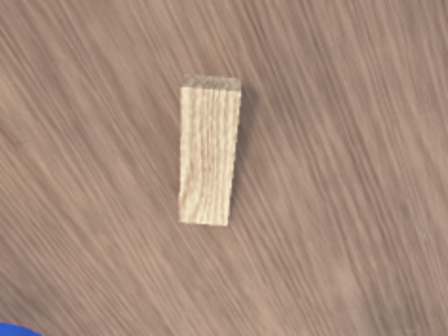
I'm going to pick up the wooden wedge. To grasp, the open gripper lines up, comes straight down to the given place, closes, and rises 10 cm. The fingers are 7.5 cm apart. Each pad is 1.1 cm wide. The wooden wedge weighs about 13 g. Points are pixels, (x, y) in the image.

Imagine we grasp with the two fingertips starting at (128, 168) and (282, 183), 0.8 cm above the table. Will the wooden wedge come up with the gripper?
Yes
